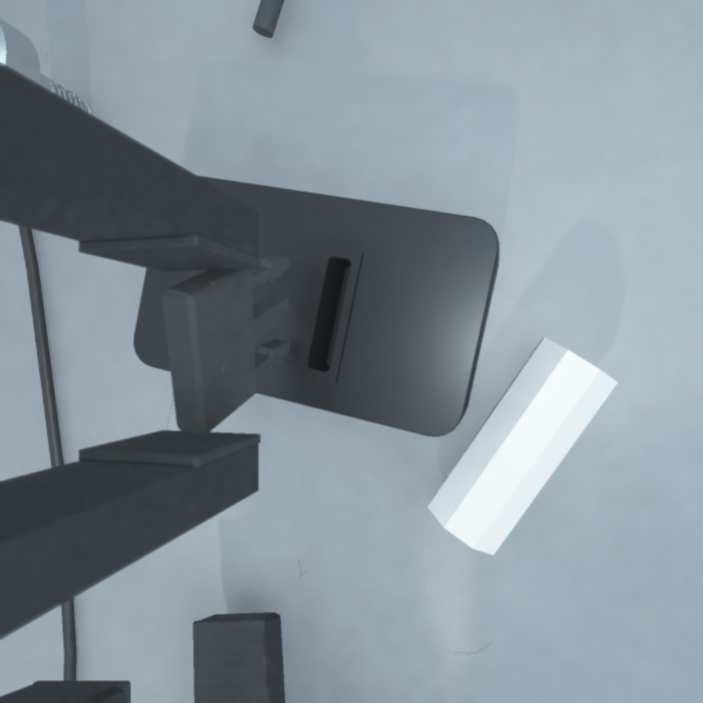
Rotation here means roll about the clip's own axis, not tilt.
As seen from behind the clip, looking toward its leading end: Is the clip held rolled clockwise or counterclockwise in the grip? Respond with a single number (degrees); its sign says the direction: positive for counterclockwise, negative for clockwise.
-14

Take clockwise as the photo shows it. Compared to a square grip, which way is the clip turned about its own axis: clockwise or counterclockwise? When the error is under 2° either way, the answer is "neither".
Clockwise

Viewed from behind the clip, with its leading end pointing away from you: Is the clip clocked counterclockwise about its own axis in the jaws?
No
